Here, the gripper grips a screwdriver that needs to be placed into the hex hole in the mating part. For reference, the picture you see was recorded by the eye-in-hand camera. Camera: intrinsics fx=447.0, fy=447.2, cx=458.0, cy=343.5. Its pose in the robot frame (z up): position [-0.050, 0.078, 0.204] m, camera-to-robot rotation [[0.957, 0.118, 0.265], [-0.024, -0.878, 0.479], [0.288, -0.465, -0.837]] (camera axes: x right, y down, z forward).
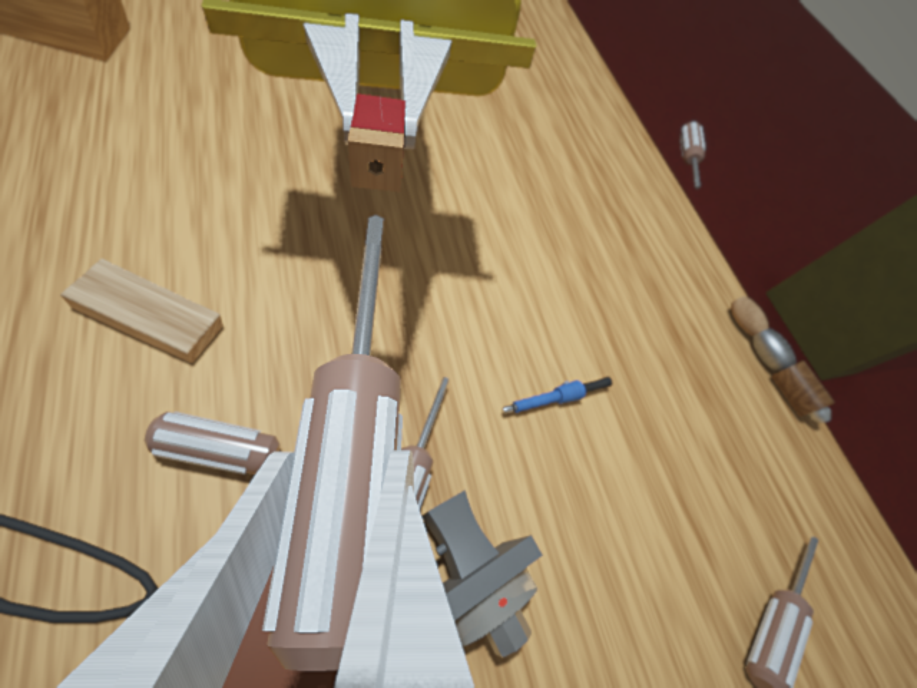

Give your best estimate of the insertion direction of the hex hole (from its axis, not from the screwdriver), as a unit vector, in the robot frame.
[0.02, 1.00, -0.02]
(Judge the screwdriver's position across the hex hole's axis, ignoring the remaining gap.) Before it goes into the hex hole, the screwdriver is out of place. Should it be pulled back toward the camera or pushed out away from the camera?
Pushed out
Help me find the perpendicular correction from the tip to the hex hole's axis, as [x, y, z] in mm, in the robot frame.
[-1.7, -0.1, -3.8]
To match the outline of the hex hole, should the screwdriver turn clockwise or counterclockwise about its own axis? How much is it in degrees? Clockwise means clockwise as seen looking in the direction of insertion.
Can't tell exactly from this view: somewhere between 16 deg clockwise and 14 deg counterclockwise. I'd look again from closer, or from another side.
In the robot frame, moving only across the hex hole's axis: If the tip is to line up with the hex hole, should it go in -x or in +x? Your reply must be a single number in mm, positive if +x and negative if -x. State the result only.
-2
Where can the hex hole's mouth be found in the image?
(375, 167)
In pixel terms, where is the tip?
(376, 220)
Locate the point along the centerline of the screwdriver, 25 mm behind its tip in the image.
(367, 295)
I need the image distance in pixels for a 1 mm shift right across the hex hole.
3.4
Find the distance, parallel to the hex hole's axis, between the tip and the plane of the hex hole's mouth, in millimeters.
25 mm
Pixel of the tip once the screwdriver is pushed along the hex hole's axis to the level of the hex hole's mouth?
(383, 158)
